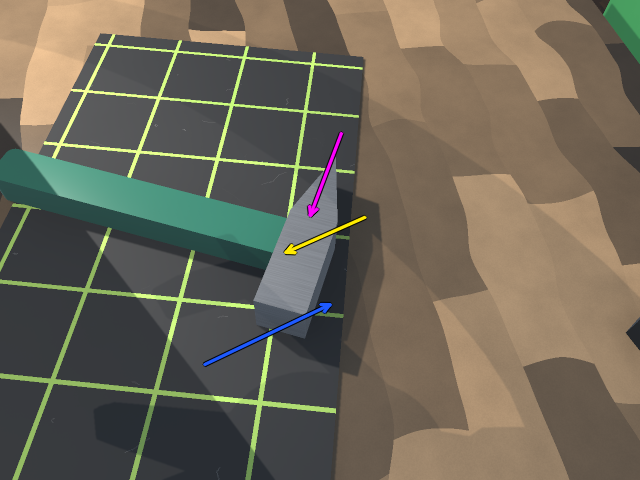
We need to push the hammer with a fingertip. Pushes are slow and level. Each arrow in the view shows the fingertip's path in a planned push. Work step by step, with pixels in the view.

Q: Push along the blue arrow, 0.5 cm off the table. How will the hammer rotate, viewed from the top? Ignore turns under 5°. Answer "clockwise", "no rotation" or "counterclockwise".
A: Center of mass: [287, 249]
Path: [204, 364] to [329, 304]
Looking along the push, its line passes 4.2 cm right of the center of mass.
Pushing on the right turns it counterclockwise.
Answer: counterclockwise
